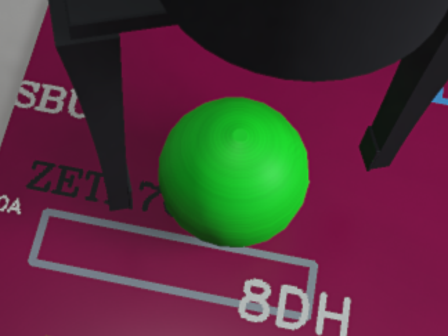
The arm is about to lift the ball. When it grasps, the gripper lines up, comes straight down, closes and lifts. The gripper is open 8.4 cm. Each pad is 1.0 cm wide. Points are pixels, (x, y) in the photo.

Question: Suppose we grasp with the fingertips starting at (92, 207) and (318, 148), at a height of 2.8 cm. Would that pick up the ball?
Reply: Yes.
